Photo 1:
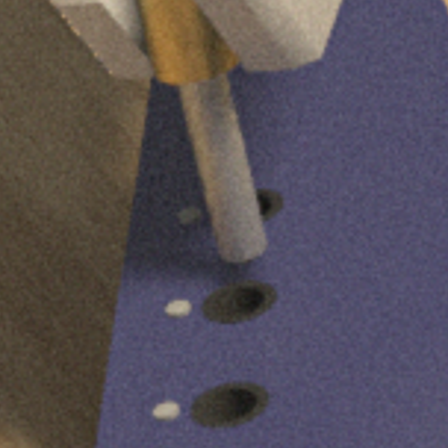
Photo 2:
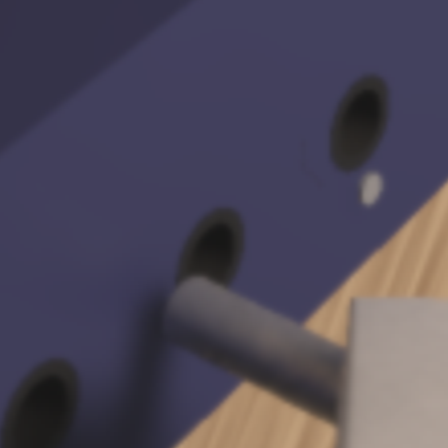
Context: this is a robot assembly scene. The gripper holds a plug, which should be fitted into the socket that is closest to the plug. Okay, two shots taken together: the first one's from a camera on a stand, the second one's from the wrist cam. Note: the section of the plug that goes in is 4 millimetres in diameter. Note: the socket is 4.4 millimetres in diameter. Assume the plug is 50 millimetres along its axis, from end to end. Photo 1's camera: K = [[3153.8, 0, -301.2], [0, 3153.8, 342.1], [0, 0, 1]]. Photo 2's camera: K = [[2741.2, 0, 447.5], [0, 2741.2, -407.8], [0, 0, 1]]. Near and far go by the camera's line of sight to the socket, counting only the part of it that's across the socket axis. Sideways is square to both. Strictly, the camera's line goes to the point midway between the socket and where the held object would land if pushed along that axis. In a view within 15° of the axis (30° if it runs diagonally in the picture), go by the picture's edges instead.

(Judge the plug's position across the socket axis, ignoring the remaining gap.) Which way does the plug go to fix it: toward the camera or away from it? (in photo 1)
Toward the camera, 4.5 mm.
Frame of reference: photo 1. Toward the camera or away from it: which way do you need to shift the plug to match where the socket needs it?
Toward
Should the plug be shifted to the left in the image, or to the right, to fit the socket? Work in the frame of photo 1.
It should be shifted to the left.
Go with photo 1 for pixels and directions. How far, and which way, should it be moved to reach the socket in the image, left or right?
1.3 mm left
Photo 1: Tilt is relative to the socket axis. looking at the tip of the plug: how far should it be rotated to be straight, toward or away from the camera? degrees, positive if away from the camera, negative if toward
+3°
